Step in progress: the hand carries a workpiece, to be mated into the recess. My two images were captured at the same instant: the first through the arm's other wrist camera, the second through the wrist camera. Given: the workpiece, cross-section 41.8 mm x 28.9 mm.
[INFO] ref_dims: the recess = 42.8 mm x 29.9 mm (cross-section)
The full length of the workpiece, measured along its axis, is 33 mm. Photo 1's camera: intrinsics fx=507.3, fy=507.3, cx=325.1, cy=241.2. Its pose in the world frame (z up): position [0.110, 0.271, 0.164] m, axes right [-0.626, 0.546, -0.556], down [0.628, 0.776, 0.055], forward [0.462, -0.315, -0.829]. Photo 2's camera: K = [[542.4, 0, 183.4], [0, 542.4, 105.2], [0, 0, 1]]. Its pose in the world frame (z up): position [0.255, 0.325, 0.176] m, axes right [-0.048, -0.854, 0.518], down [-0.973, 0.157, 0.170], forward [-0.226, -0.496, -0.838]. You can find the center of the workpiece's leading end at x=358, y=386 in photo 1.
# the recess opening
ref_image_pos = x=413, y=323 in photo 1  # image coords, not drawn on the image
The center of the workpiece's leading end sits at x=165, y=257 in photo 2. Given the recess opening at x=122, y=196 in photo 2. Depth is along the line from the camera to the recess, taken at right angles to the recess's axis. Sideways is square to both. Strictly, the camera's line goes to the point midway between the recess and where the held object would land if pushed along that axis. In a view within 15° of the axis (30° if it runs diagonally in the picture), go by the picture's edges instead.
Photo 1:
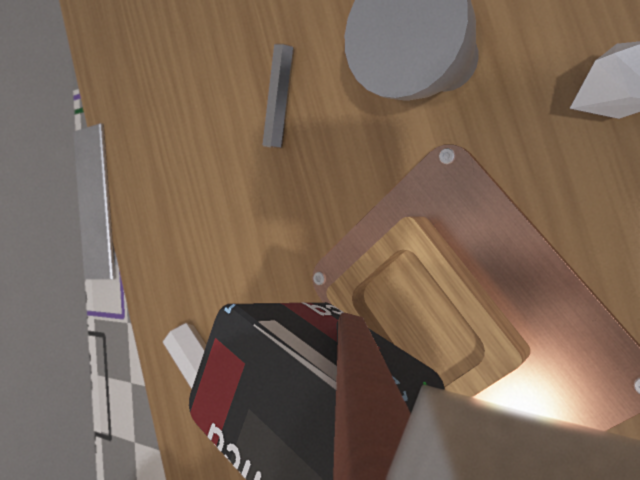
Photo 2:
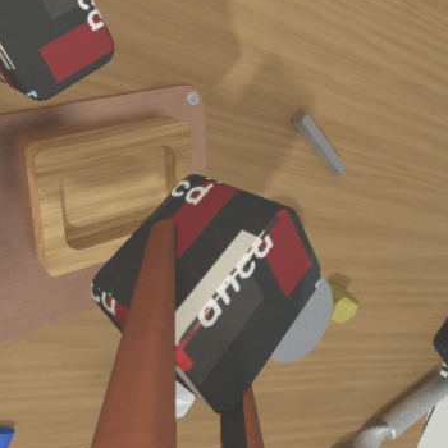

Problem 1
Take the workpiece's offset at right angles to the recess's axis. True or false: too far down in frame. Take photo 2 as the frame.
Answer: True
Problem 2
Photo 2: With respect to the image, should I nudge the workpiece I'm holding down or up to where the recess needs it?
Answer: up
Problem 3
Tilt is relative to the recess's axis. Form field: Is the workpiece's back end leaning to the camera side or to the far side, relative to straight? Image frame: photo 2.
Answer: The back end leans 7.0° to the far side.
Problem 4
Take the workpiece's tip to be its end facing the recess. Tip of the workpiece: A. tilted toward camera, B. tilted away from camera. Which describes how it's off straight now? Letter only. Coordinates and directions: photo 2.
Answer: A
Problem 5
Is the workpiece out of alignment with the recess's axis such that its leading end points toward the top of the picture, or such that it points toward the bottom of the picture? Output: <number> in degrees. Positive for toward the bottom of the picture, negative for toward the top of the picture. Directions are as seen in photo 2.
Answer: 6.8
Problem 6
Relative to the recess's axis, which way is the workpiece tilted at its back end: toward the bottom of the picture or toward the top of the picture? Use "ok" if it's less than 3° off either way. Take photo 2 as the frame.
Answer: Up
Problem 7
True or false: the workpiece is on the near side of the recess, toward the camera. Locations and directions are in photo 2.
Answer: True
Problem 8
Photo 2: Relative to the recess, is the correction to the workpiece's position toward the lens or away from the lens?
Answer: Away from the lens
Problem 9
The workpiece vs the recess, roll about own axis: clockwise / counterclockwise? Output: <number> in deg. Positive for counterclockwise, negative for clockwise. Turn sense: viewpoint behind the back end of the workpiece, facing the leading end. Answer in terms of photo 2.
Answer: 28.9
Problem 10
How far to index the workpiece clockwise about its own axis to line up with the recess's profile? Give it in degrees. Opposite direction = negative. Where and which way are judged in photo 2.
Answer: 28.9
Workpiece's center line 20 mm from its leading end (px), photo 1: x=303, y=399
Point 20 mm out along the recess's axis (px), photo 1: x=384, y=336
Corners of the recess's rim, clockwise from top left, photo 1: x=346, y=296, x=406, y=242, x=492, y=355, x=420, y=403
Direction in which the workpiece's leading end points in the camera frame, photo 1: [0.63, 0.08, 0.77]
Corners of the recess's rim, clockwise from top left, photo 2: x=57, y=167, x=174, y=142, x=178, y=220, x=66, y=254
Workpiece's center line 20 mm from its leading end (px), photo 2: x=218, y=287
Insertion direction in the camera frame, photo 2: [-0.52, -0.17, 0.84]
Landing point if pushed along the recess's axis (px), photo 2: x=99, y=202
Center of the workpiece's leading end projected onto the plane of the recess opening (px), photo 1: x=429, y=345
